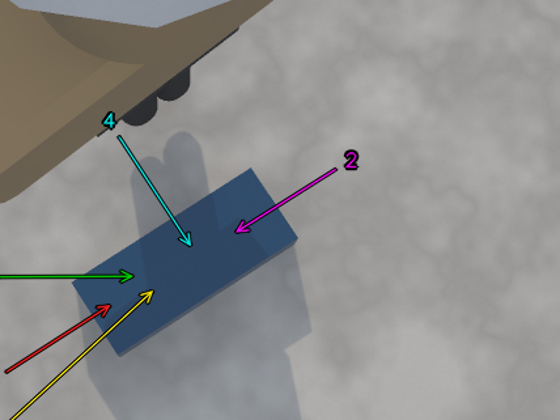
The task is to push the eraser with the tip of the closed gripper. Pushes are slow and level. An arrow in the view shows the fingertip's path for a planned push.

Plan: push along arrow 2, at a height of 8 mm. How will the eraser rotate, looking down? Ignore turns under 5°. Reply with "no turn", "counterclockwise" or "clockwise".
no turn

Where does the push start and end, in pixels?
From (335, 169) to (237, 231)
